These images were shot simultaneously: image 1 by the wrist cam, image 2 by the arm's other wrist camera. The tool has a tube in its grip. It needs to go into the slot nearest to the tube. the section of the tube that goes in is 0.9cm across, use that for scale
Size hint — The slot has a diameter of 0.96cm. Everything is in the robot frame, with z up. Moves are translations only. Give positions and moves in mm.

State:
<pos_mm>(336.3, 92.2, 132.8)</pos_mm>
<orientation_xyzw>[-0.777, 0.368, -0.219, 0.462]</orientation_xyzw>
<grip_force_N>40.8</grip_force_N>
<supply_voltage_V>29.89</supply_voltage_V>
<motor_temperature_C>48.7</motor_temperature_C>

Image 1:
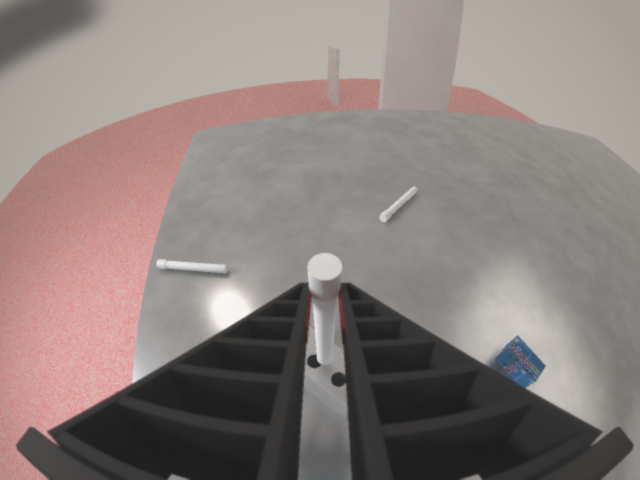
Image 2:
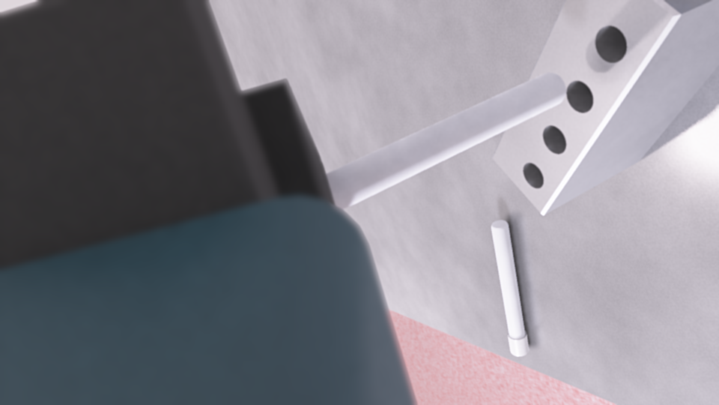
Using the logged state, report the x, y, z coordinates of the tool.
(336.3, 92.2, 132.8)
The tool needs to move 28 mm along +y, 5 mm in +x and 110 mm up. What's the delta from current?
(5.0, 28.0, 110.0)
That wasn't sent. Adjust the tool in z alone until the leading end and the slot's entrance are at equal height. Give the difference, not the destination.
(0.0, 0.0, -10.3)
